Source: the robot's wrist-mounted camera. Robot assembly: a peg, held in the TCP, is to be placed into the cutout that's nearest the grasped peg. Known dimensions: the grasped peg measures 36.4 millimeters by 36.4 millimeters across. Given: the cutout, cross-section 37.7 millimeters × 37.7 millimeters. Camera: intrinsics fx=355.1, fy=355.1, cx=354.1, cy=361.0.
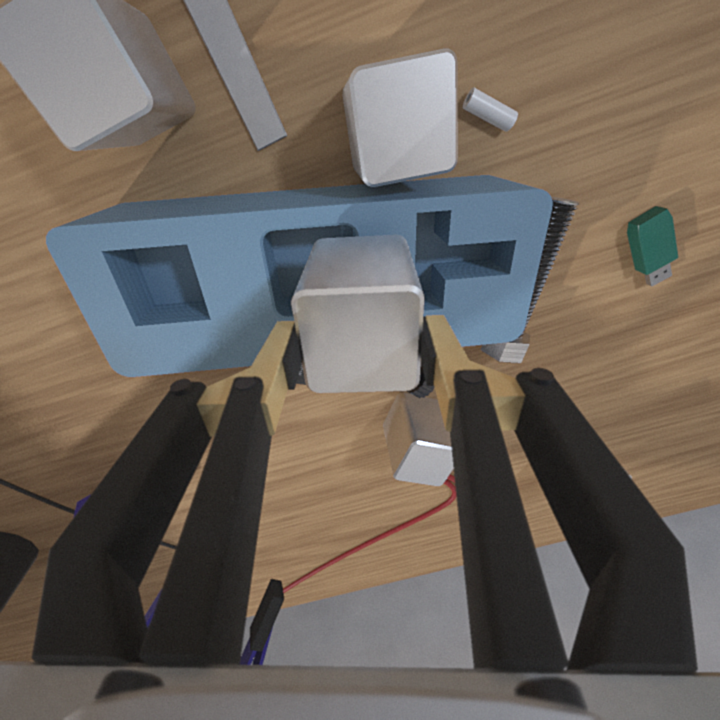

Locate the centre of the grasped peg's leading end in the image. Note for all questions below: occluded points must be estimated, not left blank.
(361, 281)
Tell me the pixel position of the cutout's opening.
(314, 274)
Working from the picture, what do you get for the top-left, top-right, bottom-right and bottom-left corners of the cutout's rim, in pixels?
(260, 232), (355, 224), (360, 311), (277, 318)
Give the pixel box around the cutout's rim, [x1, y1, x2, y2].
[260, 224, 360, 318]
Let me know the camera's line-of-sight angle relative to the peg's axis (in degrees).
22
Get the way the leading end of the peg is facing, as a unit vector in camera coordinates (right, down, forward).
[0.03, -0.57, 0.82]
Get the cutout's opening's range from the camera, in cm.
15.5 cm
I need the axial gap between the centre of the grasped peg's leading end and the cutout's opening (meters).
0.008
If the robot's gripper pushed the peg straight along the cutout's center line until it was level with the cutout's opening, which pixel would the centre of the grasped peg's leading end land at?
(359, 274)
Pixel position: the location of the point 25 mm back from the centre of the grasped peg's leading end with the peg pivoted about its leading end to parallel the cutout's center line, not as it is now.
(368, 306)
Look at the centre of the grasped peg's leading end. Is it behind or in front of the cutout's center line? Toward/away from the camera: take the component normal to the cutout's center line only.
behind
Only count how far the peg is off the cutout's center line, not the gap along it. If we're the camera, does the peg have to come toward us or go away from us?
toward us
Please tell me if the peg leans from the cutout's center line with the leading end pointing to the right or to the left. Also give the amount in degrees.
6° right
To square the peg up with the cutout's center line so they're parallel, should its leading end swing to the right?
no
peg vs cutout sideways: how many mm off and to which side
19 mm, right
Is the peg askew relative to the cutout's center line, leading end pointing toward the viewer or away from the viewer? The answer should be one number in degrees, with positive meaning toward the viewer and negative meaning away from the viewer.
1
